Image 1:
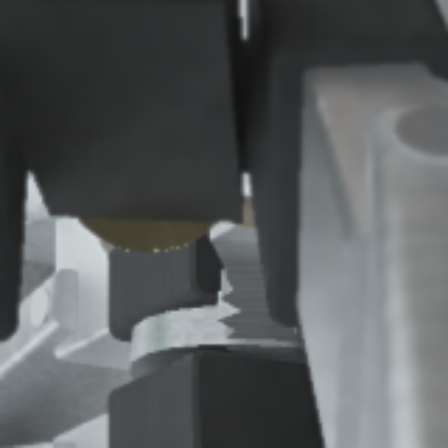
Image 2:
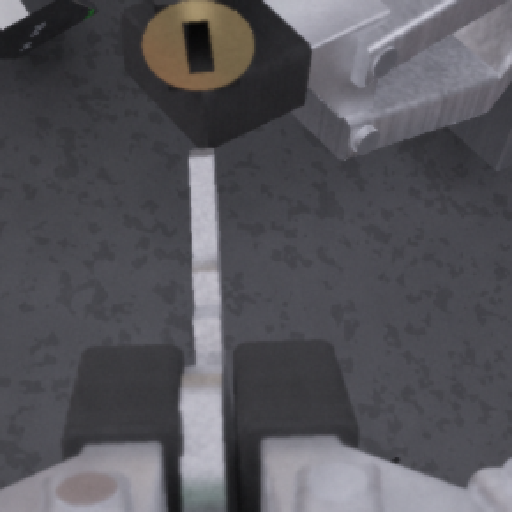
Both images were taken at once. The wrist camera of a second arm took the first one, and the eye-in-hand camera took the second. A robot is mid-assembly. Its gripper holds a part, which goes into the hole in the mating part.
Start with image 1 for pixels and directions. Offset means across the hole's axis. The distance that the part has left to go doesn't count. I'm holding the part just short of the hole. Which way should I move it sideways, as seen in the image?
Left.
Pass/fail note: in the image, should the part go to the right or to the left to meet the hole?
To the left
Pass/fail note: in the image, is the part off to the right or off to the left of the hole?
Off to the right
